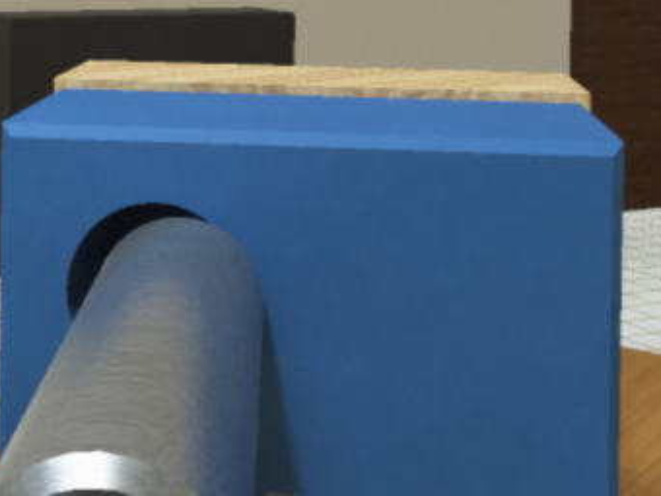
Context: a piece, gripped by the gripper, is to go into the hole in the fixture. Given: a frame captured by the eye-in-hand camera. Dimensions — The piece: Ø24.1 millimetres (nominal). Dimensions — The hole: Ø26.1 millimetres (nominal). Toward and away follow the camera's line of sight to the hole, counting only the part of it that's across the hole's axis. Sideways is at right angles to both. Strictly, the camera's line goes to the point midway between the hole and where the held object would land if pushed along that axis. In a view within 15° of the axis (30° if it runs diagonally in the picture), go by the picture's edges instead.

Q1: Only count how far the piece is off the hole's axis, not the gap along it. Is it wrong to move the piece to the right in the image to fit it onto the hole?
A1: Yes
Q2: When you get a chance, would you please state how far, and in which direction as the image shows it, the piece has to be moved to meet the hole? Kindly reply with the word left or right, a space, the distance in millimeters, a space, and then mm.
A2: left 3.6 mm
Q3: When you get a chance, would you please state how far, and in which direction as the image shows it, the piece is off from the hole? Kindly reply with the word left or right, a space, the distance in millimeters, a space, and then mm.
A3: right 3.6 mm
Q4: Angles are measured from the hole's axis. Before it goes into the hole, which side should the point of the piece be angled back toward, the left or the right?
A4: It should be angled back toward the right.
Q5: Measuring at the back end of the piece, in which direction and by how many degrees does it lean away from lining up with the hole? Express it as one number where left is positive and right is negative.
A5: -3°
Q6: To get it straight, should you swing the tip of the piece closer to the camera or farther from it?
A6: closer
